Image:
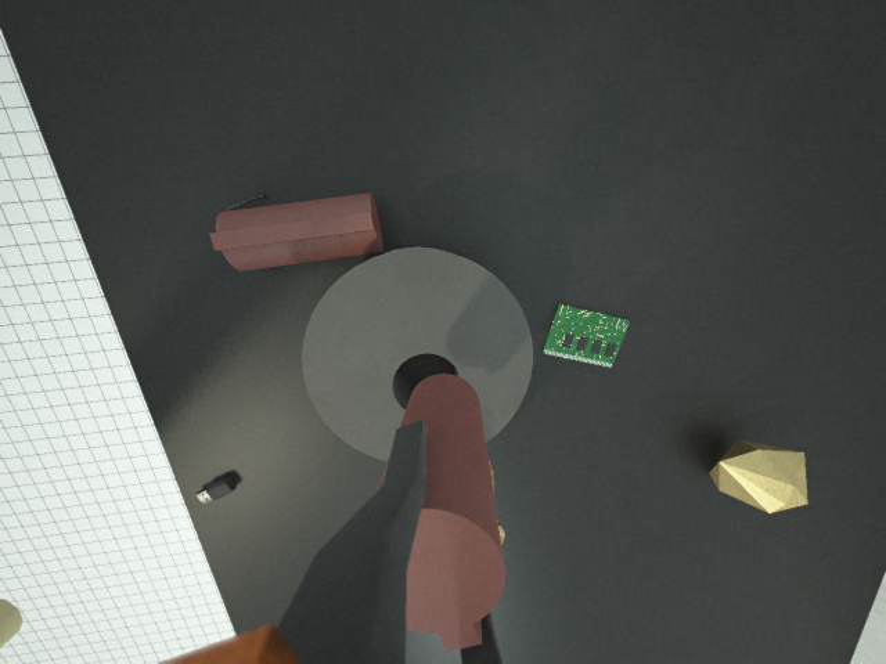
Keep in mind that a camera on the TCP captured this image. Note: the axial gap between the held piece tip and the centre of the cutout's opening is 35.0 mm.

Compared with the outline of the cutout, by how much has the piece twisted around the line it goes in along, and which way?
Clockwise, 8°.
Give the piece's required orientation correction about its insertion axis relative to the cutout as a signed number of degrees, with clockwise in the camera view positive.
-8°
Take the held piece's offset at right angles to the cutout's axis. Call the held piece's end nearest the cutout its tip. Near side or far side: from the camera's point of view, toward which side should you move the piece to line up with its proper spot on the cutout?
Far side
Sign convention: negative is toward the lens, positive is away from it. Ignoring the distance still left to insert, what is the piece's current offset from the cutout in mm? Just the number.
-1.8
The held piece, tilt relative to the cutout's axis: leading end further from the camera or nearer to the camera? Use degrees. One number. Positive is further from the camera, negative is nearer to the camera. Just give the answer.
4
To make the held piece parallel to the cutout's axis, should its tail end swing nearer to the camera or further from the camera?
Further
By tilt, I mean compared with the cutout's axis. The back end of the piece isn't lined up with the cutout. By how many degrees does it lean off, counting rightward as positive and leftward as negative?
-7°
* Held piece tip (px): [444, 407]
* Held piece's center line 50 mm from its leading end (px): [439, 461]
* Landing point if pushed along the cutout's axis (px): [439, 381]
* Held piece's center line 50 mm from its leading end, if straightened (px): [455, 467]
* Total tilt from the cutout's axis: 8 degrees
